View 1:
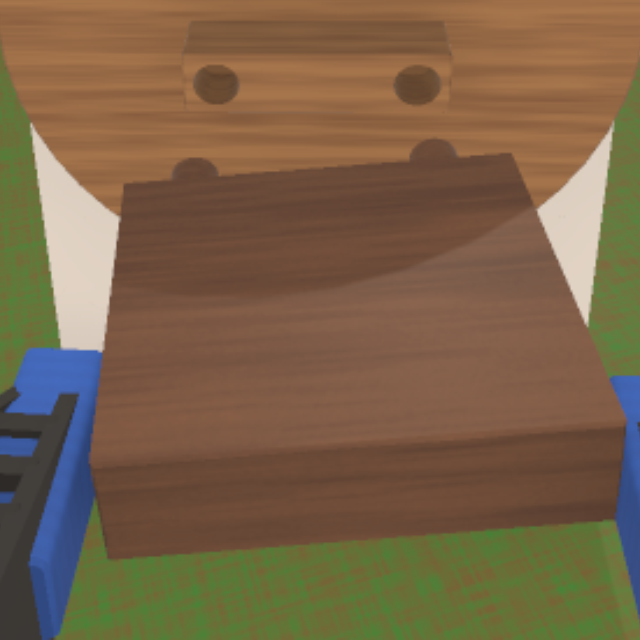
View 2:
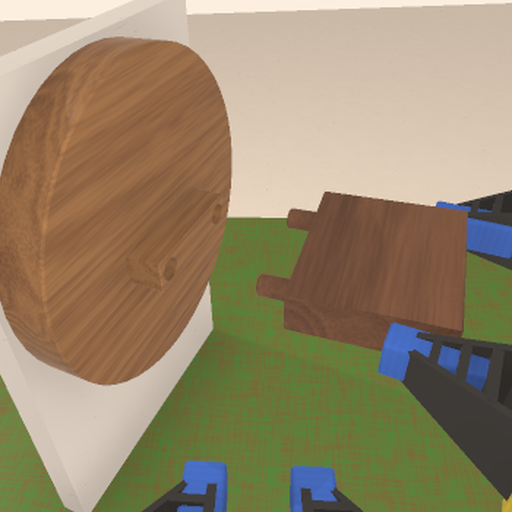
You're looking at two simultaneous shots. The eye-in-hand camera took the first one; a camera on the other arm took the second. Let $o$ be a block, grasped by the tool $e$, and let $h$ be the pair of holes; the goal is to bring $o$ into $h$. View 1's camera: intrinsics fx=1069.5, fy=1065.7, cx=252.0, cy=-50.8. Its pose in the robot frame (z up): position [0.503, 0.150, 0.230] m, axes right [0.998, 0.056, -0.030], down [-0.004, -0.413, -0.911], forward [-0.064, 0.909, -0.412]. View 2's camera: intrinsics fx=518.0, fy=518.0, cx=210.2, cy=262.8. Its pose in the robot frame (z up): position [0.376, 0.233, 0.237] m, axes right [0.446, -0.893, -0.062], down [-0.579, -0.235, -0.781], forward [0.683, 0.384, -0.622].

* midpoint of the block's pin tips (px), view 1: [313, 165]
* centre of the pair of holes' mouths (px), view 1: [316, 85]
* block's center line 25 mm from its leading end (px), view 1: [330, 285]
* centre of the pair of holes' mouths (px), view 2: [195, 239]
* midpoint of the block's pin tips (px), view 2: [275, 248]
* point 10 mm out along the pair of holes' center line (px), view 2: [221, 246]
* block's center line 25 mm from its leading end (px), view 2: [354, 263]
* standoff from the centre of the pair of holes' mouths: 29.5 mm
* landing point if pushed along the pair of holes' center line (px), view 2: [193, 229]
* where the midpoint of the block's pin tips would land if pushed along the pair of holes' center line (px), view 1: [314, 62]
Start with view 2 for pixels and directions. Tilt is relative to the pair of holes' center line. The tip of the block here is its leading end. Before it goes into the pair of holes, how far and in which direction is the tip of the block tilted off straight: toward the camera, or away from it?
4° toward the camera
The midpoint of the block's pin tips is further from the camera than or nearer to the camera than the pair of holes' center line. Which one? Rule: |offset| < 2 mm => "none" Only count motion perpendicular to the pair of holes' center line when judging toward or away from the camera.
nearer
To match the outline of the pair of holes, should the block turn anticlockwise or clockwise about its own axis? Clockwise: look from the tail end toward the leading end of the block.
clockwise
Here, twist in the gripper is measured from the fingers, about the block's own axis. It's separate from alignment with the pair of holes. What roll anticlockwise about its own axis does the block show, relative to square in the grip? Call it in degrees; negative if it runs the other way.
2
